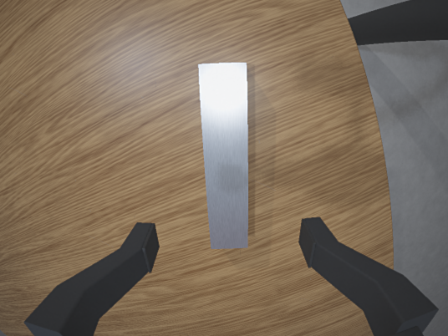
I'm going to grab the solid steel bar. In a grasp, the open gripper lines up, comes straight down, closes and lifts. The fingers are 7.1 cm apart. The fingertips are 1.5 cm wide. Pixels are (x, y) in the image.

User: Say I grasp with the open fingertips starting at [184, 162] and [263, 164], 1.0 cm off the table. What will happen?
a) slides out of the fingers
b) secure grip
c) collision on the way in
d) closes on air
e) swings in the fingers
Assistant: b
